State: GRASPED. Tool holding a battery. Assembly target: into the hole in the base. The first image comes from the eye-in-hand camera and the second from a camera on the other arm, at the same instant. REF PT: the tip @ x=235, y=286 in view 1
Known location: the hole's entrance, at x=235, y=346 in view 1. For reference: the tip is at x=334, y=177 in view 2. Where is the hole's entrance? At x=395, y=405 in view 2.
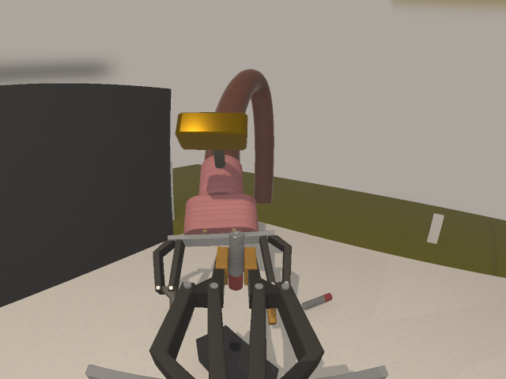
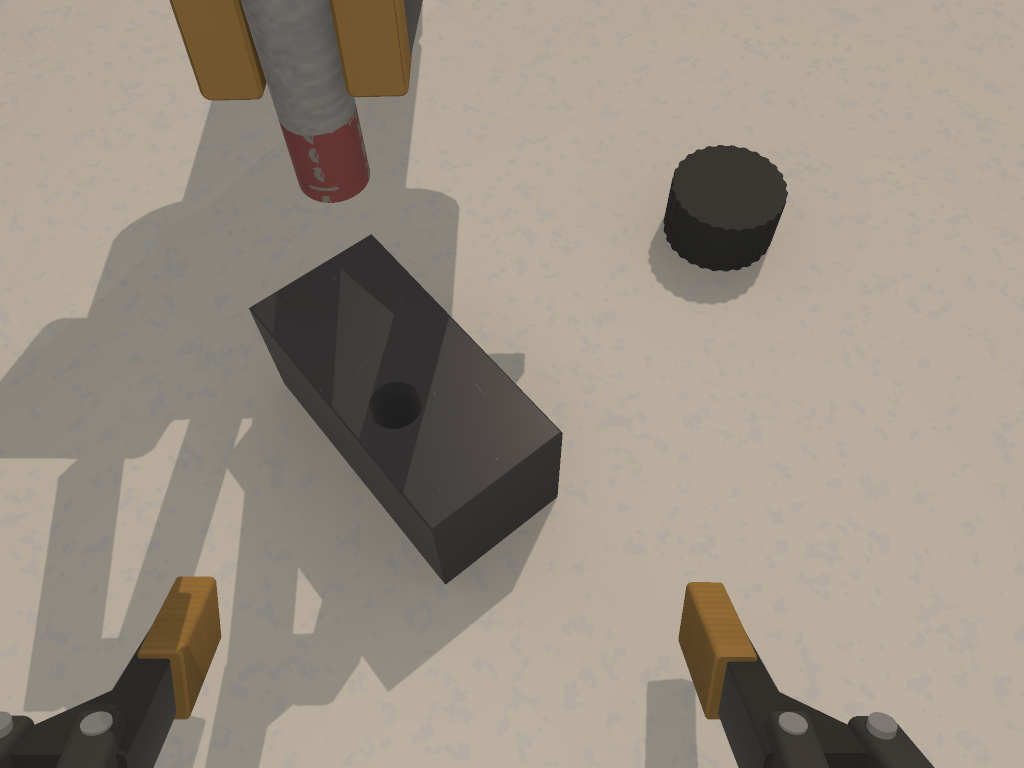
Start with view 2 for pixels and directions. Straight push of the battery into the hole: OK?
Yes. It's lined up and straight, so slide it straight in.
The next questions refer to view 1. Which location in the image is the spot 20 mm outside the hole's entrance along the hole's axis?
x=235, y=331
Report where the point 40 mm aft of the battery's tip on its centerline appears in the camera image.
x=236, y=239
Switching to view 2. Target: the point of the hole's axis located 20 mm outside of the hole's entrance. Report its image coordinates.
x=382, y=355
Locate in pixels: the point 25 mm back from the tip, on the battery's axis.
x=296, y=31
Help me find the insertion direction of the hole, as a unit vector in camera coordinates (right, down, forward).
[0.01, 0.51, 0.86]
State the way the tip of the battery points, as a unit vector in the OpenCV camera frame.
[0.01, 0.51, 0.86]
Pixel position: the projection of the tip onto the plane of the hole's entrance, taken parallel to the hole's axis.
x=395, y=405
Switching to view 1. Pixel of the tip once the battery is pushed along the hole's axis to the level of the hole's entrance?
x=235, y=346
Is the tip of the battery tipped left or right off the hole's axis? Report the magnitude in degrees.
0.0°
